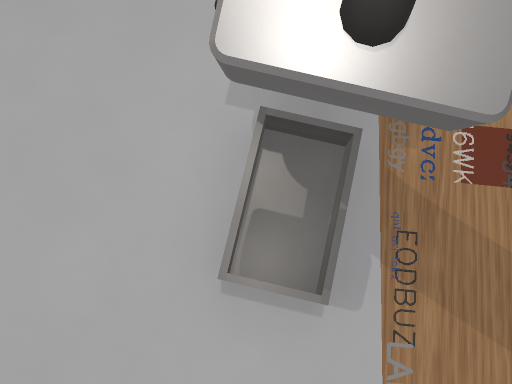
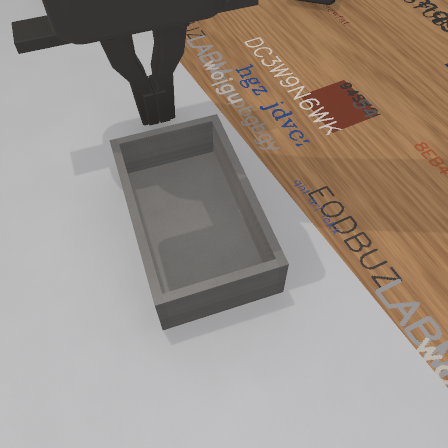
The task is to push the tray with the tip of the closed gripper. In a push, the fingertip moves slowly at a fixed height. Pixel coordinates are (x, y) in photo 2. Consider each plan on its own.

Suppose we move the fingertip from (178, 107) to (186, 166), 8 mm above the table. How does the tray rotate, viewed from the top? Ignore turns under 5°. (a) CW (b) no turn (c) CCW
b

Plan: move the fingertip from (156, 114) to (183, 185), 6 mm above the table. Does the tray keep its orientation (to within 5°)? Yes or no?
Yes

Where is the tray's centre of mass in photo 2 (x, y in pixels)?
(192, 216)

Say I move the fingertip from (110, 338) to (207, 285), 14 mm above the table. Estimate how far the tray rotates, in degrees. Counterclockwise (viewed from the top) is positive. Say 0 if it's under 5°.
26

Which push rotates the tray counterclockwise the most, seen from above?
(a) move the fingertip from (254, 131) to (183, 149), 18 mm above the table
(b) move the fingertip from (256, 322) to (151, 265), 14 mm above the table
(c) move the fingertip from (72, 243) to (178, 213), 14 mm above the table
(a)

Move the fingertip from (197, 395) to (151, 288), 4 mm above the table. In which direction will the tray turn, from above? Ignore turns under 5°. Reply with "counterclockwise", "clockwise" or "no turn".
clockwise

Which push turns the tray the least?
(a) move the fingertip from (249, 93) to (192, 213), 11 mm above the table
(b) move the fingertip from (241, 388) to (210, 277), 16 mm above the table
(b)

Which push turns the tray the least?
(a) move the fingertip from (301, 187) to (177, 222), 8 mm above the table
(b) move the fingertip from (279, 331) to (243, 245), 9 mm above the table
(a)

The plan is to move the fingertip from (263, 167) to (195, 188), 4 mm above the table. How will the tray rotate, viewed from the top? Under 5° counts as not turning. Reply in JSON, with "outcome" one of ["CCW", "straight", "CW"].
{"outcome": "CCW"}

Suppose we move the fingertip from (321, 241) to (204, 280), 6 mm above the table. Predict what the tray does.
It slides, and turns clockwise by about 35° (seen from above).
